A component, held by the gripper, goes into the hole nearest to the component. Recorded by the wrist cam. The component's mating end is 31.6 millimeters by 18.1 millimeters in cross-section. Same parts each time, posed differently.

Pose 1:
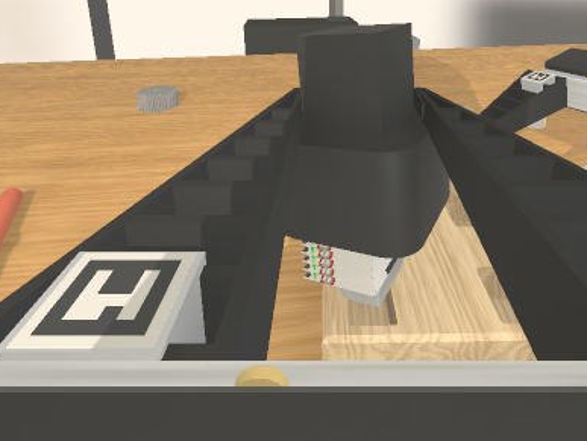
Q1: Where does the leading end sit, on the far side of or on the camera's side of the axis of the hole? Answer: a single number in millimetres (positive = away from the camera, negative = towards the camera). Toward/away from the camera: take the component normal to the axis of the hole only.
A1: -6
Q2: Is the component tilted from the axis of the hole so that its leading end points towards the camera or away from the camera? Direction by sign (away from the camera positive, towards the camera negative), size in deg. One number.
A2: -4
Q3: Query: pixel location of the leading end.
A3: (373, 282)
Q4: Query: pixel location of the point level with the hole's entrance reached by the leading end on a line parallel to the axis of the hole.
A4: (373, 305)

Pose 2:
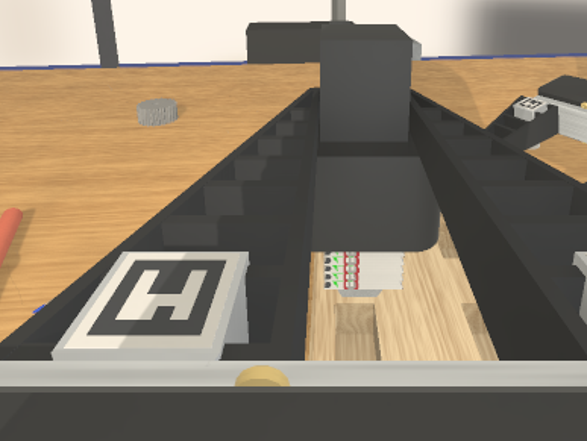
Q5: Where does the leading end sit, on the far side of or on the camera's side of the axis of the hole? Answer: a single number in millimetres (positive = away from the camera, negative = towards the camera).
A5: 0
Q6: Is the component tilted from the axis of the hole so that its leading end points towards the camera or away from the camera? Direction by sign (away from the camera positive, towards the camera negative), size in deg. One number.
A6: 0
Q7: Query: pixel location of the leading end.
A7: (357, 274)
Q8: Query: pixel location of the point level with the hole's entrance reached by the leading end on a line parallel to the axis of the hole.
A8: (356, 331)
